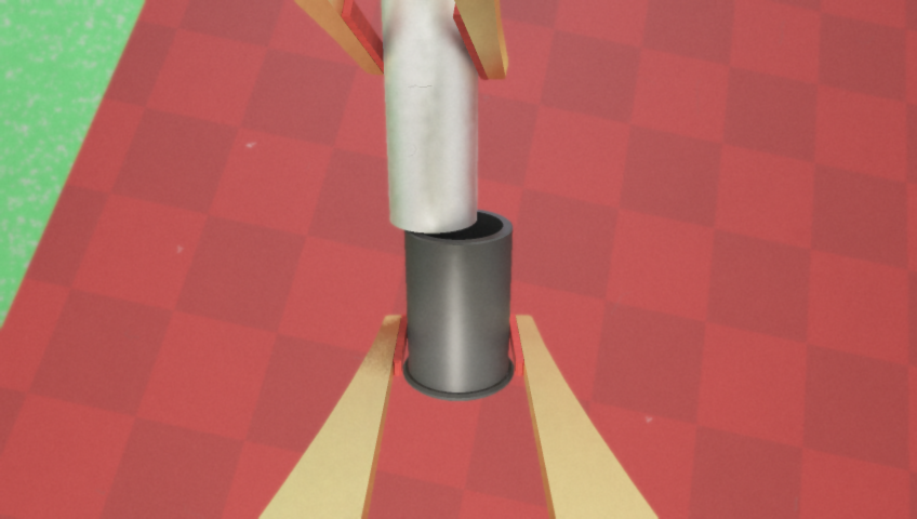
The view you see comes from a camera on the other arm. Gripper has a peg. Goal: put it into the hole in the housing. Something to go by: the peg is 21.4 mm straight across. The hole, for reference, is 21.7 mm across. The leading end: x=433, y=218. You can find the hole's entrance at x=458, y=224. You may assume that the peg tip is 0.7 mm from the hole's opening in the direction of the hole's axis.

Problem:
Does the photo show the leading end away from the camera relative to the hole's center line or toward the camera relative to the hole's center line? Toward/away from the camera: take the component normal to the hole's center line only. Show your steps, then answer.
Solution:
Leading end at x=433, y=218, hole at x=458, y=224
Gap along the axis ≈ 0.7 mm
Pushed straight in, it lands at x=433, y=220
Its miss has a component of 3.8 px away from the camera
Scale that way ≈ 1.34 px/mm
Offset = 3.8 / 1.34 = 2.8 mm
So: away

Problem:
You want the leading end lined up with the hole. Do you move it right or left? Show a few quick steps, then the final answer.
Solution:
Leading end at x=433, y=218, hole at x=458, y=224
Gap along the axis ≈ 0.7 mm
Pushed straight in, it lands at x=433, y=220
Its miss has a component of 24.9 px left
Scale that way ≈ 4.09 px/mm
Offset = 24.9 / 4.09 = 6.1 mm
So: right

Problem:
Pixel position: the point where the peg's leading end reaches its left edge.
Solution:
x=390, y=218

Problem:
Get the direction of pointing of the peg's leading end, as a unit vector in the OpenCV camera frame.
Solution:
[0.00, 0.93, 0.38]
